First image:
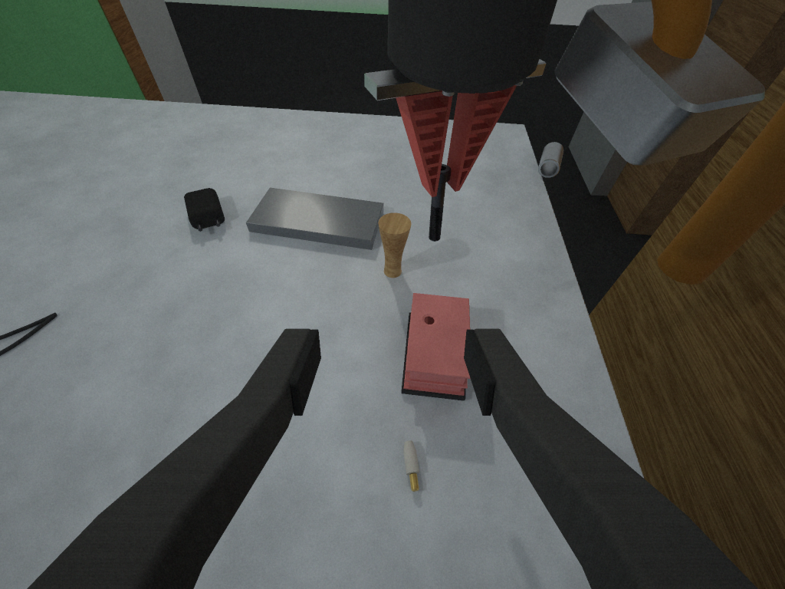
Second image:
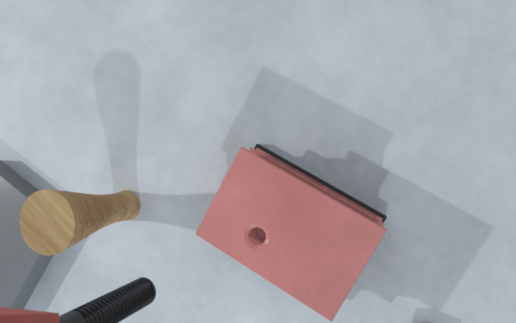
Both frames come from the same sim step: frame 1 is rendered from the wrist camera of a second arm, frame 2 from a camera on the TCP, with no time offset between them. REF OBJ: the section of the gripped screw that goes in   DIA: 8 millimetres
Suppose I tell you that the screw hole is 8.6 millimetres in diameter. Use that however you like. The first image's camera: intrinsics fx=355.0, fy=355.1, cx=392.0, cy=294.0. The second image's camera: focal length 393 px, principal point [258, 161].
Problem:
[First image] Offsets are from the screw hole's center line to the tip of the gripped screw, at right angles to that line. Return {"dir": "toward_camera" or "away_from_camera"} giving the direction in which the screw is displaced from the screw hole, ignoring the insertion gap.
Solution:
{"dir": "away_from_camera"}

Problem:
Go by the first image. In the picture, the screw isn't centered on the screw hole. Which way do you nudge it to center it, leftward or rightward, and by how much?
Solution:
Rightward, 6.9 mm

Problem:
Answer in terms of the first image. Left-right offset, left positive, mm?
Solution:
6.9 mm

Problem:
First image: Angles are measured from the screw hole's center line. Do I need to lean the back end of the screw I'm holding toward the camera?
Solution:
Yes.

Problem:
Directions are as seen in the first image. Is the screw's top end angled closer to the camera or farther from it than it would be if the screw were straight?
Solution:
It's angled farther from the camera.

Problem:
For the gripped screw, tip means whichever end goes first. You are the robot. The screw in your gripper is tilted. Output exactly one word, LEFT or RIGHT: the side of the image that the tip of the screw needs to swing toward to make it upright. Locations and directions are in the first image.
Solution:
LEFT
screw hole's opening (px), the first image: [429, 319]
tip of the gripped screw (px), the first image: [434, 238]
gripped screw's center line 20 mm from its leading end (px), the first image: [436, 212]
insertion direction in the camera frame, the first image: [-0.03, 0.63, 0.78]
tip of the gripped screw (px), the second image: [145, 290]
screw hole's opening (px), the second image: [256, 236]
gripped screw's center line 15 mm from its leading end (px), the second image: [107, 310]
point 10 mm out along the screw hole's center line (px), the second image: [251, 241]
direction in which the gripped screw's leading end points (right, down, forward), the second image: [0.35, -0.02, 0.94]
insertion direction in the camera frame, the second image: [0.24, -0.01, 0.97]
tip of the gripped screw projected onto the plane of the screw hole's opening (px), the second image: [231, 235]
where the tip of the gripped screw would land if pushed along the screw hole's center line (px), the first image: [423, 308]
